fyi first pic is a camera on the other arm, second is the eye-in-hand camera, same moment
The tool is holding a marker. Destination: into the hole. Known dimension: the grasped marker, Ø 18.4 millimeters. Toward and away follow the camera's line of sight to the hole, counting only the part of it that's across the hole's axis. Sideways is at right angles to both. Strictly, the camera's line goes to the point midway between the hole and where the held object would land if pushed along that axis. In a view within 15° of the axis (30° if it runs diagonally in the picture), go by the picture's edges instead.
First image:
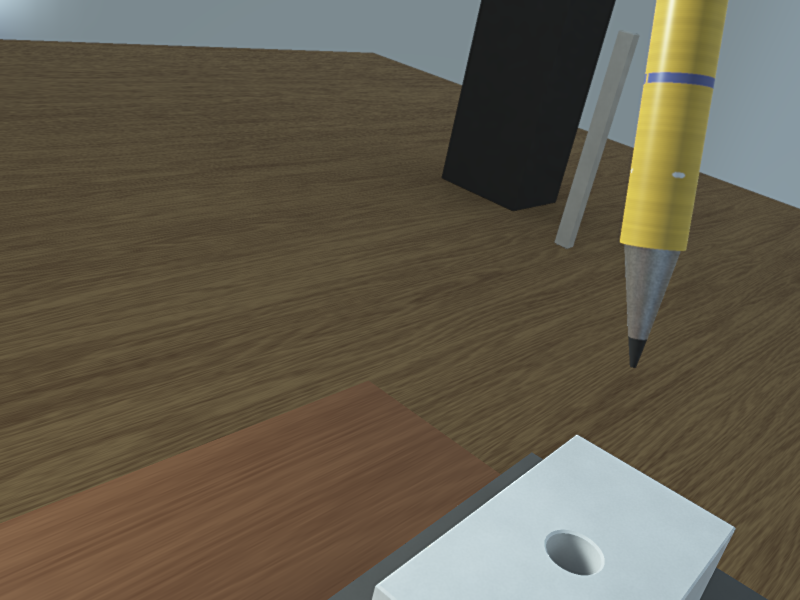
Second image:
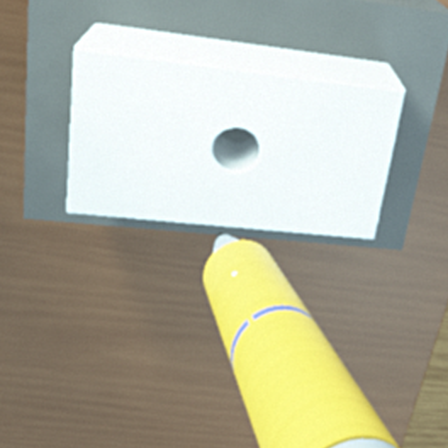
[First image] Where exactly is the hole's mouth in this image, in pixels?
(574, 551)
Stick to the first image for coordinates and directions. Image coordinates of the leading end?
(633, 366)
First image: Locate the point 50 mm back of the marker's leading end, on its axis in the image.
(660, 197)
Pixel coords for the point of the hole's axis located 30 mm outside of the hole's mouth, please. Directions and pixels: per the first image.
(601, 483)
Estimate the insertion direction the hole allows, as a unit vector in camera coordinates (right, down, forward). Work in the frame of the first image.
[-0.19, 0.88, 0.44]
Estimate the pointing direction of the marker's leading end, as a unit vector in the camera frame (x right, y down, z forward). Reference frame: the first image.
[-0.10, 0.98, 0.19]
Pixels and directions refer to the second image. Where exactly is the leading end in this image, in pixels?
(220, 235)
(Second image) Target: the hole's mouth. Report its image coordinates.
(236, 150)
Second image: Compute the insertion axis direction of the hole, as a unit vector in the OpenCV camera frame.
[-0.15, -0.35, 0.92]
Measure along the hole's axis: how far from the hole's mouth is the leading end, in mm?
74.7 mm
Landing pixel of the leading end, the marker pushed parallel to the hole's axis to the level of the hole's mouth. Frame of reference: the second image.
(227, 143)
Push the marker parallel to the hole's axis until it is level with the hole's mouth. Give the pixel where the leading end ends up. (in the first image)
(562, 552)
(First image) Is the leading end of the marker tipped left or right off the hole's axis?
Right
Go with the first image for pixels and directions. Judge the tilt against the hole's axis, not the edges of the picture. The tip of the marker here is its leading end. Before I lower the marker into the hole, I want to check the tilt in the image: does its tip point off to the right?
Yes
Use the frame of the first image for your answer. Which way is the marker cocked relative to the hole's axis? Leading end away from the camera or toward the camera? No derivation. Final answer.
Toward
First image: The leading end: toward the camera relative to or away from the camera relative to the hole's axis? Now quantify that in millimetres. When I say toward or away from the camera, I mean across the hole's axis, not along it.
Toward, 3.0 mm
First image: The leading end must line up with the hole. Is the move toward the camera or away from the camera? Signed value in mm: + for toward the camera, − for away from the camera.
-3.0
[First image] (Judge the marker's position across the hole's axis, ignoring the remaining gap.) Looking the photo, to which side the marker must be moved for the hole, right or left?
Right
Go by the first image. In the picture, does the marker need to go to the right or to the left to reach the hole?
It needs to go to the right.
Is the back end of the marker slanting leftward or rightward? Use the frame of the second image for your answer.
It slants rightward.
